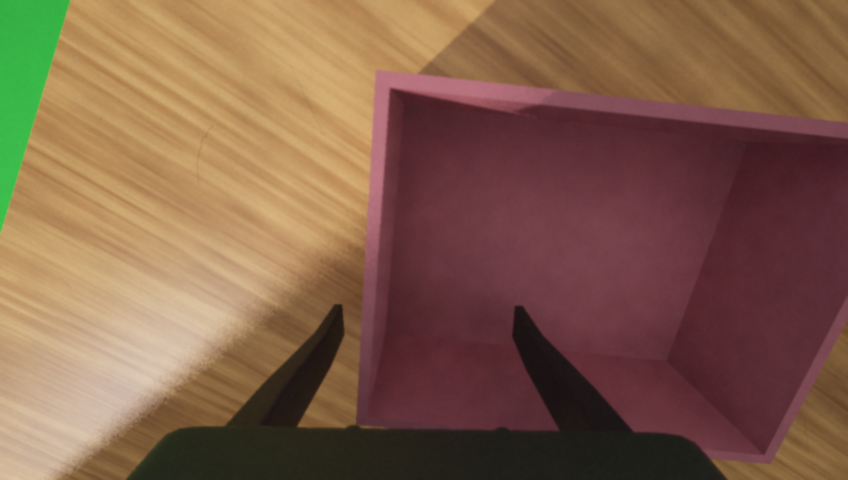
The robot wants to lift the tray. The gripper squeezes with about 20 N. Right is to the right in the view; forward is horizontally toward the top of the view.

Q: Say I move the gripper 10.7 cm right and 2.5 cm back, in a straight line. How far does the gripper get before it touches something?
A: About 1.6 cm

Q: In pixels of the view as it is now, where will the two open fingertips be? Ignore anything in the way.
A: (559, 366) and (724, 368)

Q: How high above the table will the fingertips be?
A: 1.2 cm
